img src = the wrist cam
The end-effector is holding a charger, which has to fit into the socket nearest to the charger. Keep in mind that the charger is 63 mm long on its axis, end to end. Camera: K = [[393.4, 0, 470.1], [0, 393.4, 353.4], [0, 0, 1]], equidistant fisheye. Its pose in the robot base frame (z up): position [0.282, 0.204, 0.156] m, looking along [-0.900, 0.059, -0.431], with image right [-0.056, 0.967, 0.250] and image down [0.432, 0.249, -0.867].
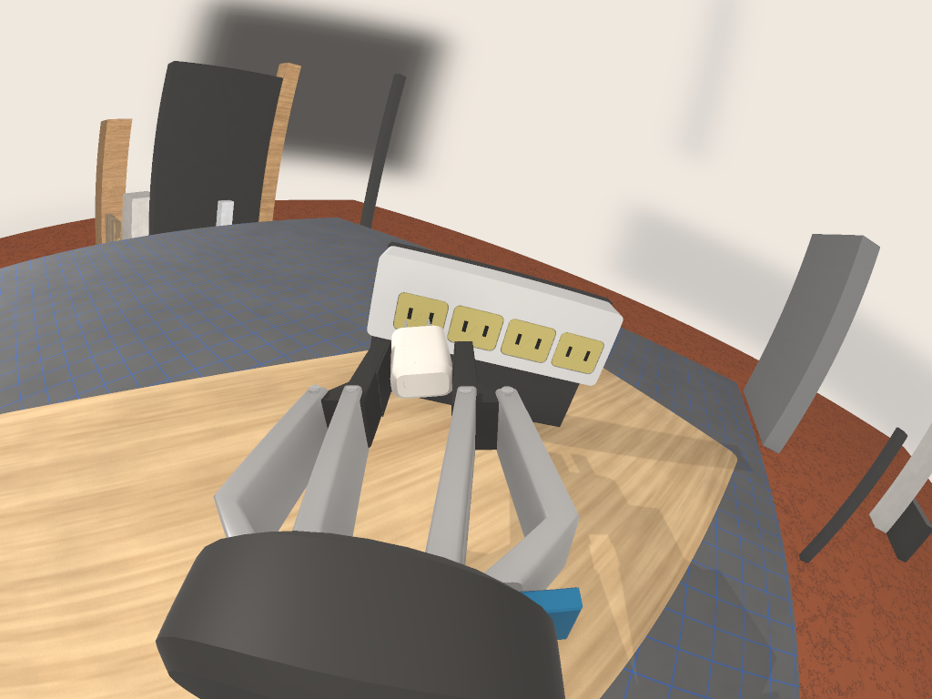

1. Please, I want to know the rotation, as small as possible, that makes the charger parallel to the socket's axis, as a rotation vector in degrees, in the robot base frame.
[0, 0, -9]

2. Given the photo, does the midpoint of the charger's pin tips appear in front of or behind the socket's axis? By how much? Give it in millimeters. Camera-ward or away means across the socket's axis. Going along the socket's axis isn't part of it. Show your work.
Tip at (417, 324), socket at (420, 315)
Gap along the axis ≈ 8.9 mm
Pushed straight in, it lands at (419, 319)
Its miss has a component of 3.3 px away from the viewer
Scale that way ≈ 1.56 px/mm
Offset = 3.3 / 1.56 = 2.1 mm
Answer: 2.1 mm behind

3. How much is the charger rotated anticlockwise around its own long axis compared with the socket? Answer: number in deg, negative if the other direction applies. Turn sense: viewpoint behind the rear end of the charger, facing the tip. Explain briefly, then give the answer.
Across its tip, its midline runs from (405, 325) to (429, 323)
Matched to the socket, that would run from (405, 322) to (429, 326)
So it's rolled about 14° anticlockwise
Answer: 14

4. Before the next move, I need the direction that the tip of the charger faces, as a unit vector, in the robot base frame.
[-0.98, -0.22, 0.00]

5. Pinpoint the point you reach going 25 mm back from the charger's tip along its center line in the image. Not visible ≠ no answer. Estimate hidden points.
(419, 344)

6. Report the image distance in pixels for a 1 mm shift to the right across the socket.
1.7

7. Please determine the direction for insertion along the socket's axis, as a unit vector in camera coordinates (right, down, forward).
[0.00, -0.45, 0.90]

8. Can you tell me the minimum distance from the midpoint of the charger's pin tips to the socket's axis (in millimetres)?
2.1
